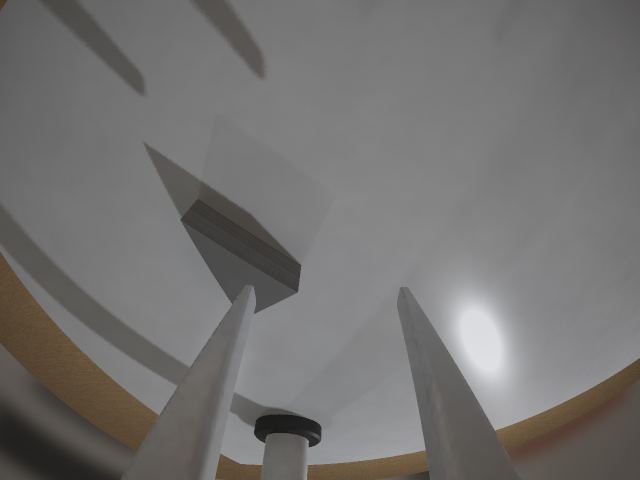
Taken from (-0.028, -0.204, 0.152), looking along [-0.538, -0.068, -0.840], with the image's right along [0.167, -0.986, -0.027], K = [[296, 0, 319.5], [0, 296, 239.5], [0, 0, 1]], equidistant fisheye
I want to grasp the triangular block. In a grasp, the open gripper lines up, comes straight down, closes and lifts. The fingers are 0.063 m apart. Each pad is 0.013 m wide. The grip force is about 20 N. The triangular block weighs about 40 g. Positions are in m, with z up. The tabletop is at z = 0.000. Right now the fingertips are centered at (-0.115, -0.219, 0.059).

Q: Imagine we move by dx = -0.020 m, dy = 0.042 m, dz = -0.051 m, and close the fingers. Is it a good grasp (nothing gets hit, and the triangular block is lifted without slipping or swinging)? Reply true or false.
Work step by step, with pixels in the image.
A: Open fingertips: (206, 248) and (305, 250)
Their height above the table: 0.007 m
Way in: clear.
The fingers overlap it by 0.019 m from their tips.
Width at the pads: 0.033 m
Once gripped, the pads press on it about 15° from head-on.
Weight: about 40 g
Center of mass: (245, 267), 0.009 m horizontally from the middle of where it's gripped
The pads can hold that.
Answer: true

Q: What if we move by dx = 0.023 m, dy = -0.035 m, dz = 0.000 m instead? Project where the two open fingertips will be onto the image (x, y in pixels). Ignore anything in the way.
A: (344, 265) and (486, 264)

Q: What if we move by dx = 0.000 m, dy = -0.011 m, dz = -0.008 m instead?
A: (280, 285) and (415, 285)

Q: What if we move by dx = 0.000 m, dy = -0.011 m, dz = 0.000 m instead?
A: (279, 297) and (421, 298)

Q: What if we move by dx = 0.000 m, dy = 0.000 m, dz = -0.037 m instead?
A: (268, 246) and (385, 247)

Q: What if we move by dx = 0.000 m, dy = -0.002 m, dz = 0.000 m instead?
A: (259, 294) and (402, 295)

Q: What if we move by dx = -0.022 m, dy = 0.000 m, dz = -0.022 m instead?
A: (261, 294) and (378, 295)

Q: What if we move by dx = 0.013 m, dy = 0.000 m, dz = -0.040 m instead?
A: (271, 222) and (392, 223)

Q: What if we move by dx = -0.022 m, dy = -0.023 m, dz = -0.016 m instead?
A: (302, 309) and (418, 308)
